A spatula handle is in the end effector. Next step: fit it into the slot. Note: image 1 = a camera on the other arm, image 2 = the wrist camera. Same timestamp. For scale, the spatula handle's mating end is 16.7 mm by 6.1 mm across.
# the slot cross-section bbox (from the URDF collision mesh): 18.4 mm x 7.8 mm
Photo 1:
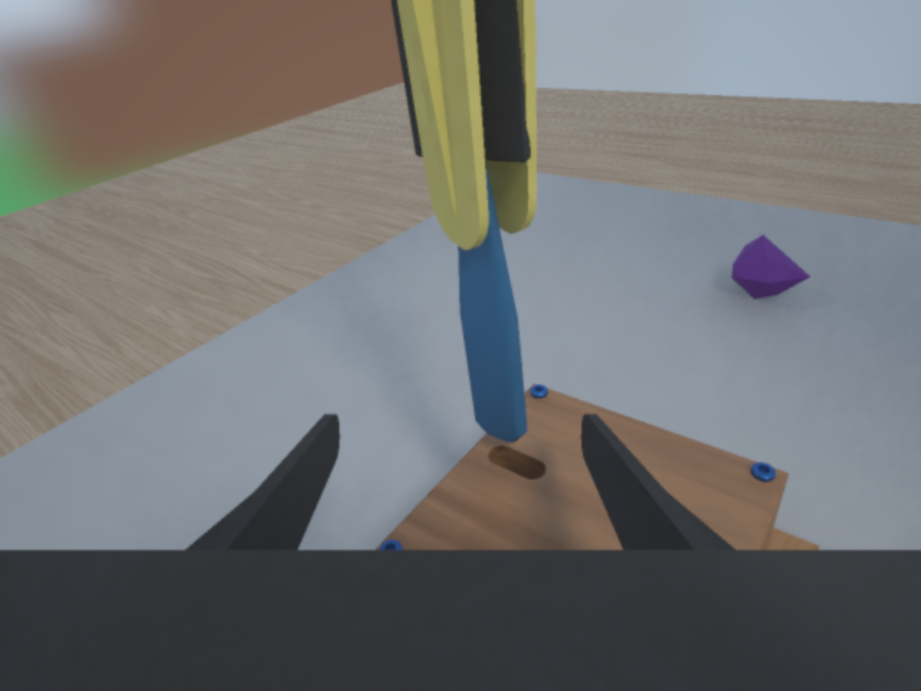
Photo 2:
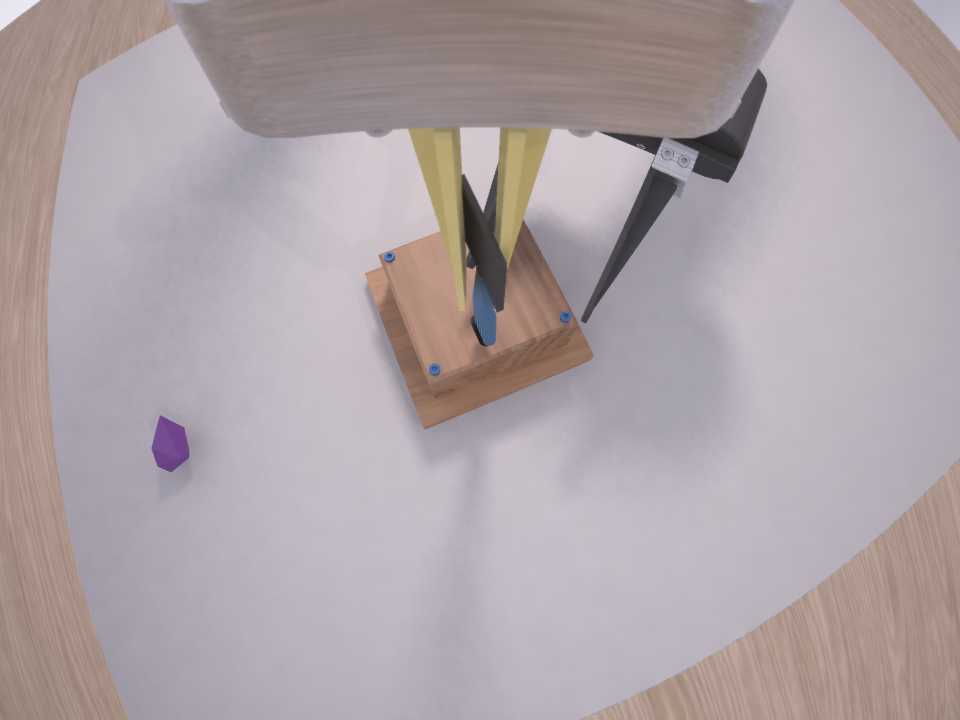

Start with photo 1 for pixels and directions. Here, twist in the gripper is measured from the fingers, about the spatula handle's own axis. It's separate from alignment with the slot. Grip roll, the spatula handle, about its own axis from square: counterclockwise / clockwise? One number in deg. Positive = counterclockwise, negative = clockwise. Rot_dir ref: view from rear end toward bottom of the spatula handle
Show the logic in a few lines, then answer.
Across its bottom, its midline runs from [488, 429] to [516, 440]
Square in the fingers, that would run from [492, 426] to [511, 444]
So it's rolled about 22° counterclockwise
=> 22
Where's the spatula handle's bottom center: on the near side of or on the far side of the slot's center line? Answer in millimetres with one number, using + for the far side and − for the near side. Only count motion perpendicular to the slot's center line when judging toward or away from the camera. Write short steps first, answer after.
Photo 1: bottom at [502, 435], slot at [516, 461]
Photo 2: bottom at [485, 332], slot at [481, 330]
Let g be the gap along the axis, d the offset away from photo 1's camera, and s the offset to the right in photo 1
s ≈ -3.4 mm
In photo 1 it looks 7.7 mm out along the axis: 0.7 g + 0.72 d + 0.01 s = 7.7
In photo 2 it looks -1.0 mm out along the axis: 0.33 g - 0.82 d + 0.47 s = -1.0
Solving: g = 8.3 mm, d = 2.6 mm
=> 2.6
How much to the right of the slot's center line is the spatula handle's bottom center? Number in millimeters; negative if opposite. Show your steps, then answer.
Bottom at [502, 435], slot at [516, 461]
Gap along the axis ≈ 8.3 mm
Pushed straight in, it lands at [504, 456]
Its miss has a component of 11.9 px left
Scale that way ≈ 3.46 px/mm
Offset = 11.9 / 3.46 = 3.4 mm
=> -3.4
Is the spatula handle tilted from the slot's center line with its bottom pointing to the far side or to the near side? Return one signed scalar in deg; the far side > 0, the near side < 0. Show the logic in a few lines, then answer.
If it were straight, the spatula handle would be seen about 47° from end-on
It's seen about 51° from end-on
Its rear end leans 51 - 47 = 4° to the far side, so its bottom points to the near side
=> -4
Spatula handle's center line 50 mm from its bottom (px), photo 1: [483, 273]
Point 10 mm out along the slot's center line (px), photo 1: [514, 436]
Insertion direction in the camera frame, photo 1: [0.11, 0.82, 0.56]
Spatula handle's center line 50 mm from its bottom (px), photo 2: [484, 298]
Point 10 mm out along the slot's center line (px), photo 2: [482, 323]
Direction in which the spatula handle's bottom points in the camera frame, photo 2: [0.02, 0.21, 0.98]
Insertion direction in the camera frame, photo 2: [0.00, 0.27, 0.96]
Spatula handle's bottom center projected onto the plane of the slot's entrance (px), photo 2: [485, 337]
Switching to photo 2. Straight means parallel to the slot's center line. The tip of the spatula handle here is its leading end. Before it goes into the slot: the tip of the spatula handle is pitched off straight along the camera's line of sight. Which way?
Away from the lens
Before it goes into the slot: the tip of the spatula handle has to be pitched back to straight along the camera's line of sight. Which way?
Toward the lens
